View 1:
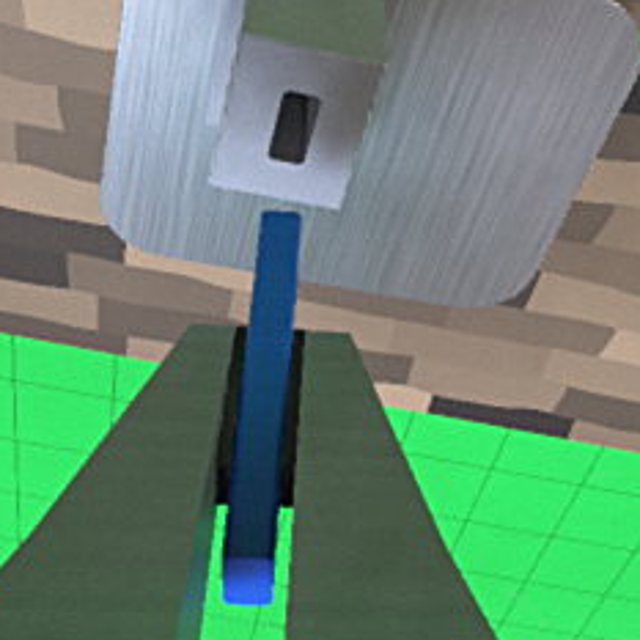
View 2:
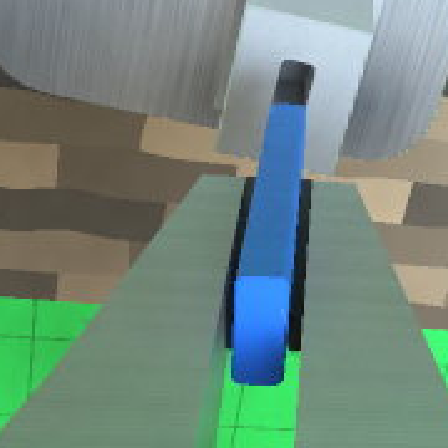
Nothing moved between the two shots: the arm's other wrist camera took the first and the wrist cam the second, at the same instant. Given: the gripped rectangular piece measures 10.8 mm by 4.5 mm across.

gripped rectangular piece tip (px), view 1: x=280, y=240
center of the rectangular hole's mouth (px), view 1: x=293, y=128
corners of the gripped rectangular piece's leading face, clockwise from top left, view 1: x=261, y=208, x=302, y=210, x=298, y=271, x=260, y=268
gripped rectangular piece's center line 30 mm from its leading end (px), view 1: x=257, y=482
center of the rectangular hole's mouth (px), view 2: x=291, y=95
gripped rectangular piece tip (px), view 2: x=286, y=143
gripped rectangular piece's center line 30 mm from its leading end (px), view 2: x=268, y=273
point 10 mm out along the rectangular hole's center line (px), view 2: x=285, y=131
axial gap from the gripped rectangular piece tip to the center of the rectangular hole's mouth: 17.9 mm
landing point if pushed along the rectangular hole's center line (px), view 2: x=296, y=77
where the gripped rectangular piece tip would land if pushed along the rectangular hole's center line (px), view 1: x=288, y=146
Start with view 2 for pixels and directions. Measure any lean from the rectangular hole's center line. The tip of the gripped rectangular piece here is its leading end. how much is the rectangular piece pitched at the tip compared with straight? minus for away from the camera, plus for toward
-7.1°
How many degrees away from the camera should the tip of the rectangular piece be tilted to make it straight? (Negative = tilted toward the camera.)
-7.1°
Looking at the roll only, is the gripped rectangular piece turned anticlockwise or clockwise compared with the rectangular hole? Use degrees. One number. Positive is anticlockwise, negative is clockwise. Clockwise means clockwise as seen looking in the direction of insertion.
9.9
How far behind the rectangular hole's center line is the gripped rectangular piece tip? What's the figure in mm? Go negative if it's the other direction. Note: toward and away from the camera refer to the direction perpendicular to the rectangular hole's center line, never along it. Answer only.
-2.9
